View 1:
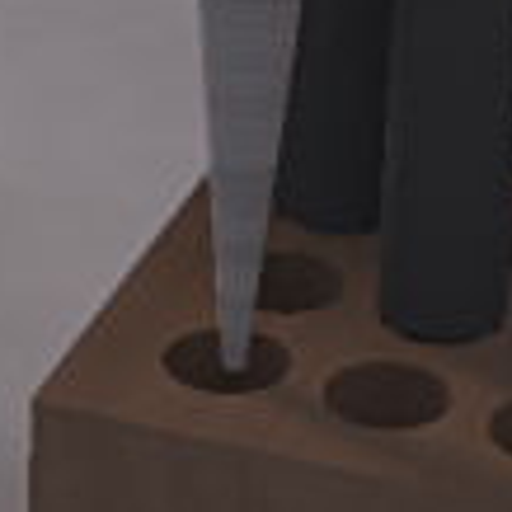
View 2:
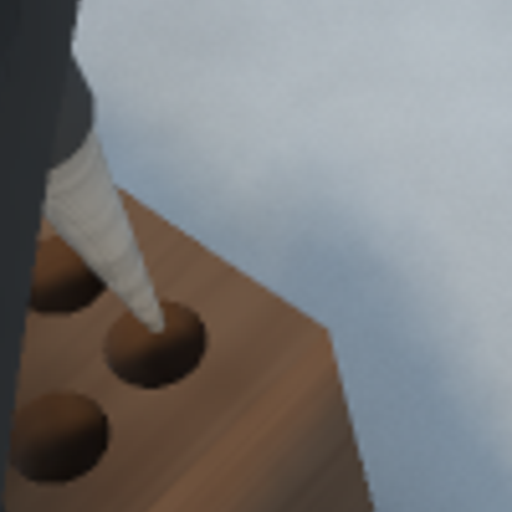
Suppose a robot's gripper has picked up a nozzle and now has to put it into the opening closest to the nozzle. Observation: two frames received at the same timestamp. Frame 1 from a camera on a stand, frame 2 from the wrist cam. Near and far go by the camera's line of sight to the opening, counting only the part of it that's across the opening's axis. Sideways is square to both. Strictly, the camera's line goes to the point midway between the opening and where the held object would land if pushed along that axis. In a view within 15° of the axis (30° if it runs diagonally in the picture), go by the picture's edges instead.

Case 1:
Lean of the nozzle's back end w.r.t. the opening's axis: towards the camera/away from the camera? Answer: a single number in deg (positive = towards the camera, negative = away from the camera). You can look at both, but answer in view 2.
7

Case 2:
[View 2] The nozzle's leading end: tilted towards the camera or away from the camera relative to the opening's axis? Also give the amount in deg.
7° away

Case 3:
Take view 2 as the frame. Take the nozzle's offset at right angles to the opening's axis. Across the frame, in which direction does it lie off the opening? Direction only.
right

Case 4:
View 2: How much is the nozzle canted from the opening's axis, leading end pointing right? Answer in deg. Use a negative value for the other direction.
6

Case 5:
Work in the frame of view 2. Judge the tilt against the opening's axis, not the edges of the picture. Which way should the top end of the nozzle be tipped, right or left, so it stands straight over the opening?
It should be tipped right.

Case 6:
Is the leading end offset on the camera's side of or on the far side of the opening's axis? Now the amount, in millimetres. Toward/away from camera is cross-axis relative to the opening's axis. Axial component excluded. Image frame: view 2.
2.1 mm to the far side

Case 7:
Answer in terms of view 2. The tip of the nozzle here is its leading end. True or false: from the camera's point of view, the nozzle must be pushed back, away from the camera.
False
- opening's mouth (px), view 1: [226, 360]
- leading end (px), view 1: [233, 364]
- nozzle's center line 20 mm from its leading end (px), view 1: [241, 172]
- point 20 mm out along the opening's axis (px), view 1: [233, 182]
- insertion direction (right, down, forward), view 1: [0.00, 0.80, 0.60]
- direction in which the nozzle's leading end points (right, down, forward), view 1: [-0.02, 0.88, 0.47]
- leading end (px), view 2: [156, 323]
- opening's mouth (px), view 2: [155, 343]
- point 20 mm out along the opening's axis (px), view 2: [117, 242]
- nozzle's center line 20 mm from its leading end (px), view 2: [106, 243]
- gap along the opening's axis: 0.9 mm
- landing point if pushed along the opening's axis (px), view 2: [157, 327]
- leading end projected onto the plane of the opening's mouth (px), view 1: [233, 372]
